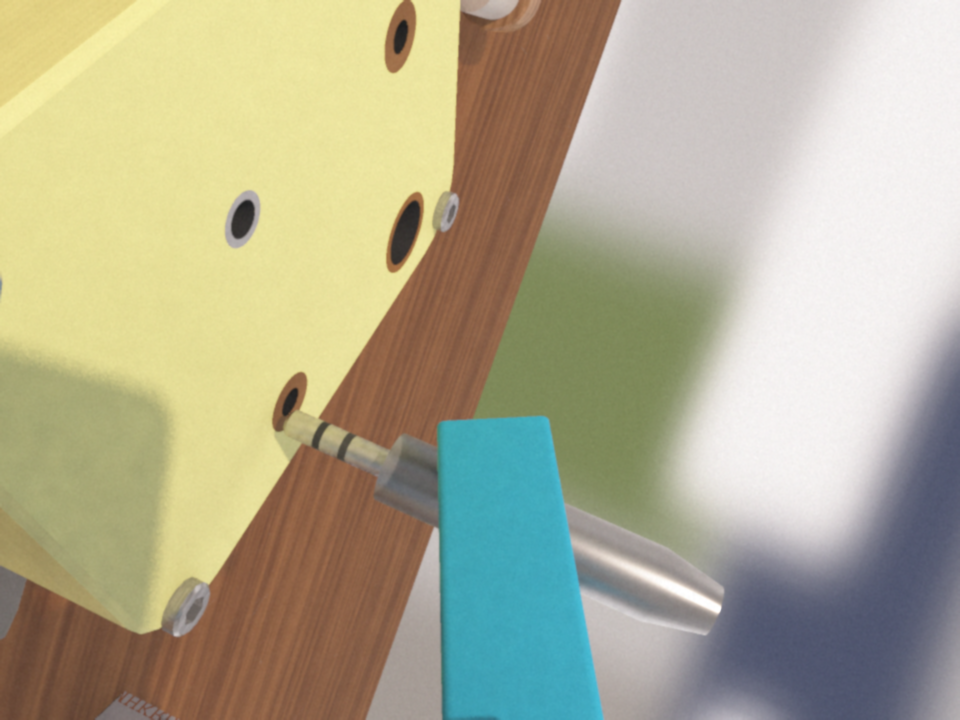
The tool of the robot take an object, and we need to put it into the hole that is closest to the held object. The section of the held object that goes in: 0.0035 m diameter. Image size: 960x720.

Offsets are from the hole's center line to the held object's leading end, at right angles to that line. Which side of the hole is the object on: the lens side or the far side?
the lens side
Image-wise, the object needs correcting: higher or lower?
Higher
